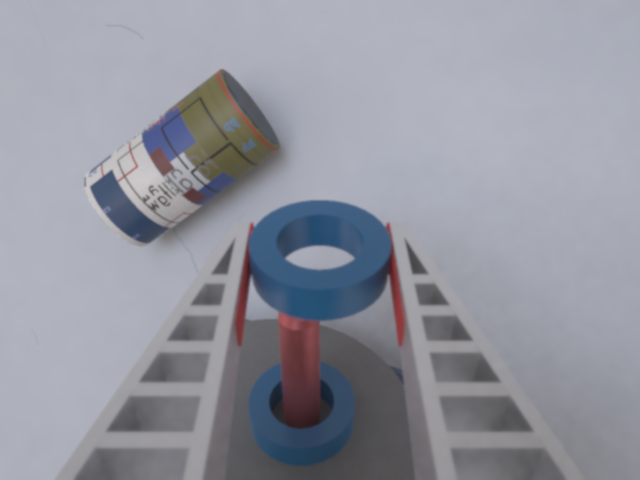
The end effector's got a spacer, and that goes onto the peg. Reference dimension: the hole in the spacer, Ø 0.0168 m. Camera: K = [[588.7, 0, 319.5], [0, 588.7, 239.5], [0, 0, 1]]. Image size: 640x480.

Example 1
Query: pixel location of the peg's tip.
(298, 310)

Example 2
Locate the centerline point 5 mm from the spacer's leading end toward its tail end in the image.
(319, 253)

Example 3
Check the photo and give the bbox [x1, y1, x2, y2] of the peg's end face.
[283, 299, 313, 321]

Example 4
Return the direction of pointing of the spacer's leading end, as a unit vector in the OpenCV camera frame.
[0.00, 0.78, 0.63]

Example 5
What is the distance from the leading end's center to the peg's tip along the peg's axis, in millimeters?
14.8 mm

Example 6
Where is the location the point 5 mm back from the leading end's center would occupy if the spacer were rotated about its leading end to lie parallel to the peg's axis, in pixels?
(319, 253)

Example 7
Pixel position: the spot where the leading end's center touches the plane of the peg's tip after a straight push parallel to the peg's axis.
(319, 323)

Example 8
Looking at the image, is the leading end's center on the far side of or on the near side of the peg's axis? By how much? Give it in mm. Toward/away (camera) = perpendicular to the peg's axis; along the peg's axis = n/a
Near side, 4.0 mm

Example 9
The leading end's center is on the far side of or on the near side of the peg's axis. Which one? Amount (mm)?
Near side, 4.0 mm

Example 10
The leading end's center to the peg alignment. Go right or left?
Left
